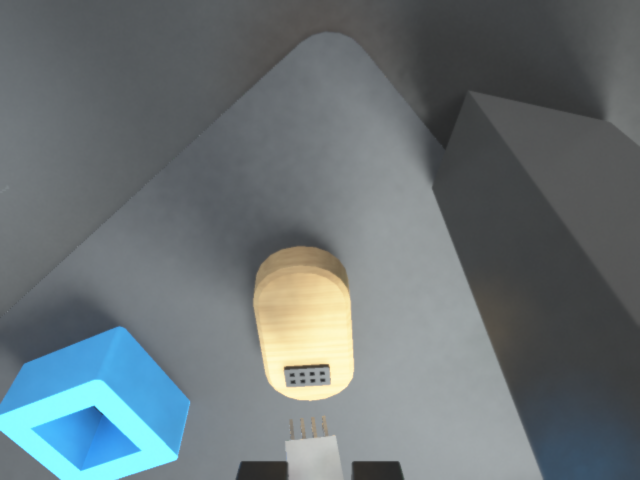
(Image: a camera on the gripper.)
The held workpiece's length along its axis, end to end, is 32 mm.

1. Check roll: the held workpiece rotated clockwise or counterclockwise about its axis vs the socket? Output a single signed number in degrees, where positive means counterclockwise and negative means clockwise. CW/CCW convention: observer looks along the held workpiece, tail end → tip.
-4.1

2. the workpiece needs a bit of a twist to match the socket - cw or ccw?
ccw

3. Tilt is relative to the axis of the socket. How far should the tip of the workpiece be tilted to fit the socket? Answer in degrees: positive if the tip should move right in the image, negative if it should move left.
+6.7°

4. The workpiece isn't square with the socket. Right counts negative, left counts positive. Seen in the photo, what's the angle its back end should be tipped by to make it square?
6.7°

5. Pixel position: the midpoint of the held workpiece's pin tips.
(307,422)

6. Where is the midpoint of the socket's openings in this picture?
(307,377)

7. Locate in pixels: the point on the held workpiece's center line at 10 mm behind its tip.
(312,459)

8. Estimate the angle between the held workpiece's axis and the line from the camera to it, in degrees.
51.2°

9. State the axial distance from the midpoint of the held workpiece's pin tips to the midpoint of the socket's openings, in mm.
13.8 mm

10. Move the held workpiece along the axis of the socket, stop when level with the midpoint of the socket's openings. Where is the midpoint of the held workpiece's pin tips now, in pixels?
(307,377)

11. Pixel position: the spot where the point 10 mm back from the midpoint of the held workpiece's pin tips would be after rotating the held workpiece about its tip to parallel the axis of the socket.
(307,460)

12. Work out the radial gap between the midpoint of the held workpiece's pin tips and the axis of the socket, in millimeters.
0.1 mm
